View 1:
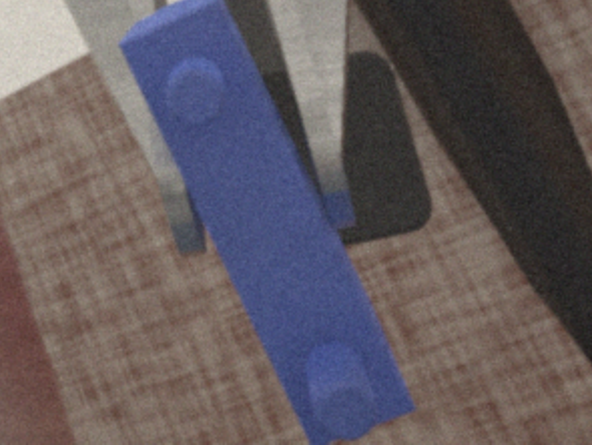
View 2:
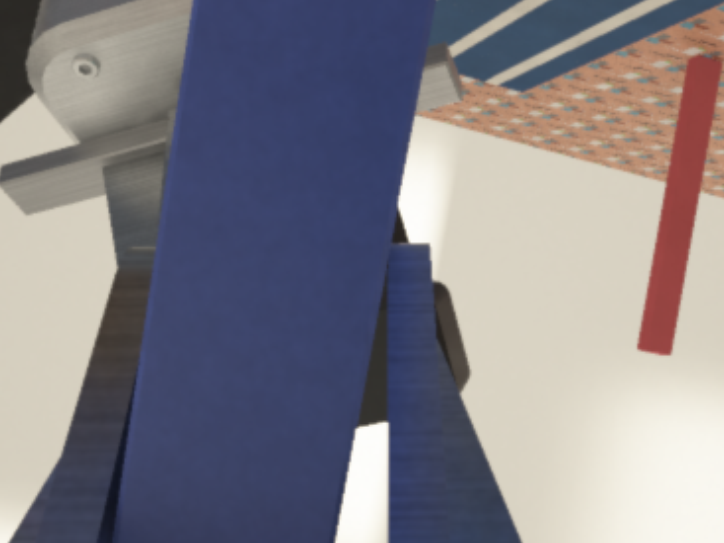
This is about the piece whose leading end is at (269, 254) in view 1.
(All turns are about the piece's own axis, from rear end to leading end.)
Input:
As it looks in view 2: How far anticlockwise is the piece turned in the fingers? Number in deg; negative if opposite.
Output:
-11
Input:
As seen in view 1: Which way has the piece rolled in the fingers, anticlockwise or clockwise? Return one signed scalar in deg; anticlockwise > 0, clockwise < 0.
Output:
11
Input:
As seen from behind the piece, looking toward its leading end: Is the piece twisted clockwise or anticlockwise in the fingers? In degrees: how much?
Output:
clockwise, 11°
